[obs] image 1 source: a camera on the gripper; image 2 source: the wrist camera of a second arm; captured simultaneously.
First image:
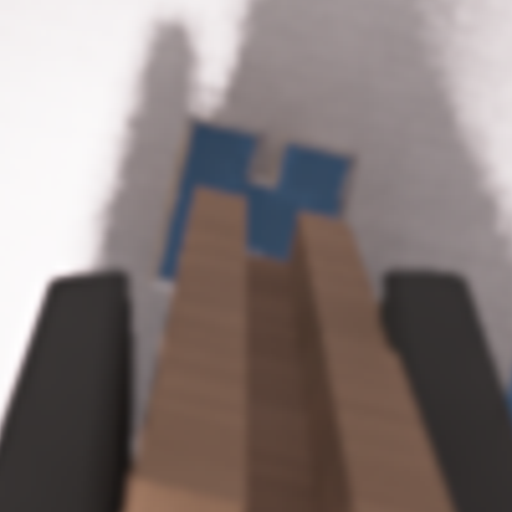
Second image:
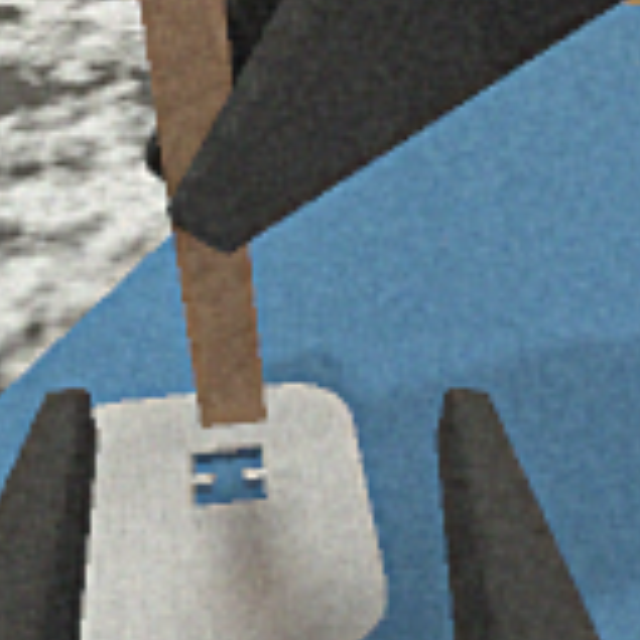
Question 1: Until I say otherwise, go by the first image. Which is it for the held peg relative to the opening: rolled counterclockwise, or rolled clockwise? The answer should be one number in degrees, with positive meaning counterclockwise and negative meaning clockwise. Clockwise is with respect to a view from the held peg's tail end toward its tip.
0
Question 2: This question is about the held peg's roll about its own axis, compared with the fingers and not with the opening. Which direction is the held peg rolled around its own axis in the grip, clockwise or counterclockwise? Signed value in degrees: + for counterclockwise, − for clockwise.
-13
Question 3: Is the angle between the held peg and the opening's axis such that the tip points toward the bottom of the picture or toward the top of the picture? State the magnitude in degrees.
0°
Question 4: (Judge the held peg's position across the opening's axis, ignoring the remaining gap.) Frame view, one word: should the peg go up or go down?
up
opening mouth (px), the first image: [253, 218]
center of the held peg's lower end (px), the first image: [255, 282]
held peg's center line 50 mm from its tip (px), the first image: [258, 448]
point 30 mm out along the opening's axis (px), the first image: [254, 279]
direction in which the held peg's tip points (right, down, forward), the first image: [0.00, 0.04, 1.00]
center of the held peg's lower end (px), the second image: [232, 402]
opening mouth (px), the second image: [228, 473]
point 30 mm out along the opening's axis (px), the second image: [210, 338]
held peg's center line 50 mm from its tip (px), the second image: [200, 140]
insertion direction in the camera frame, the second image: [0.08, 0.86, 0.50]
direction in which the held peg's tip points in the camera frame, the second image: [0.08, 0.86, 0.50]
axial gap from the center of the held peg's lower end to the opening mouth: 15.6 mm
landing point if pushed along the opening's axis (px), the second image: [241, 469]
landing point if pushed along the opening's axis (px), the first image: [254, 250]
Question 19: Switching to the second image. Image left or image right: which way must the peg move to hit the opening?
Image left
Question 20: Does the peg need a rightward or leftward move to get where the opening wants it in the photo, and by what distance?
Leftward, 2.4 mm
